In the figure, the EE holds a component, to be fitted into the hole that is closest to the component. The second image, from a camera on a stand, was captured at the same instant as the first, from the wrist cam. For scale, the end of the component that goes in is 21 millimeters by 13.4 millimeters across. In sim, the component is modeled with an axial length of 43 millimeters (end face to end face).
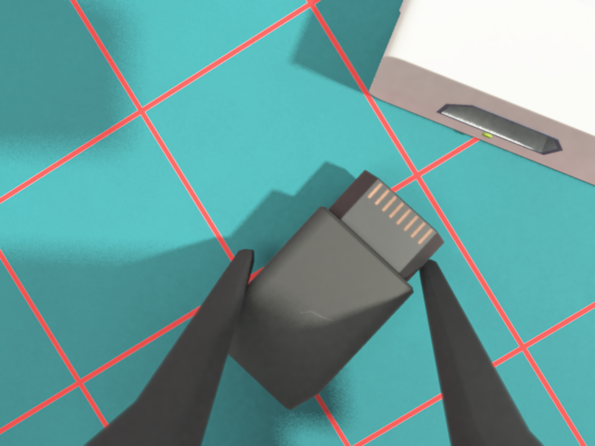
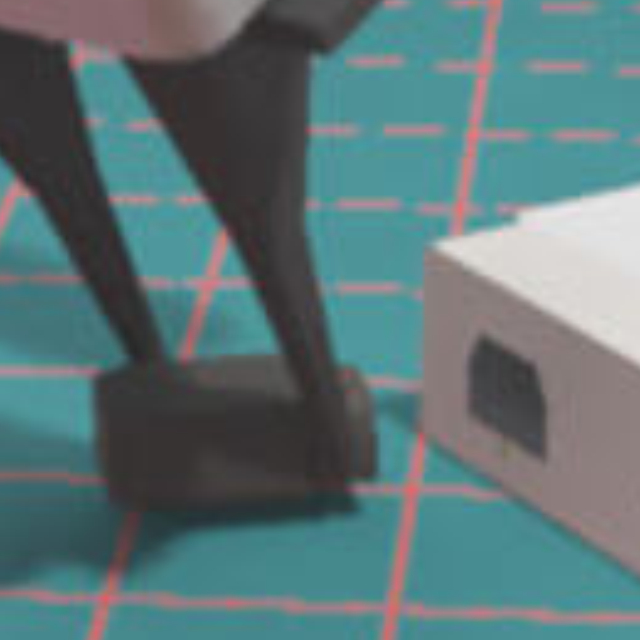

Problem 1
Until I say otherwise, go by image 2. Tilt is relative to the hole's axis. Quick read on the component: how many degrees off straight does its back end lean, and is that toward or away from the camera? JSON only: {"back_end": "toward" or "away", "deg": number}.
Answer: {"back_end": "away", "deg": 18}
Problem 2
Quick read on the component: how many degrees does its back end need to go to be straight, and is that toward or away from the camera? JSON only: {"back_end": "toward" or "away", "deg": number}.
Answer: {"back_end": "toward", "deg": 18}
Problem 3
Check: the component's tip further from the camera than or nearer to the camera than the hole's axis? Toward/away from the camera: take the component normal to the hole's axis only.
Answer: further
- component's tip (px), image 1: (404, 205)
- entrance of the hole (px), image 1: (501, 128)
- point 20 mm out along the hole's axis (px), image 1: (460, 225)
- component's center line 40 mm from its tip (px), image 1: (267, 352)
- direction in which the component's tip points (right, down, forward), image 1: [0.68, -0.74, -0.04]
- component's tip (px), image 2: (365, 418)
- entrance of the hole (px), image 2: (507, 393)
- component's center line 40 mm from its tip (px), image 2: (121, 437)
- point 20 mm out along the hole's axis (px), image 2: (402, 419)
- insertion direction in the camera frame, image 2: [0.86, -0.25, 0.45]
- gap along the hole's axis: 2.0 cm
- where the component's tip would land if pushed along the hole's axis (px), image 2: (470, 393)
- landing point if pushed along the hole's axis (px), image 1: (443, 110)
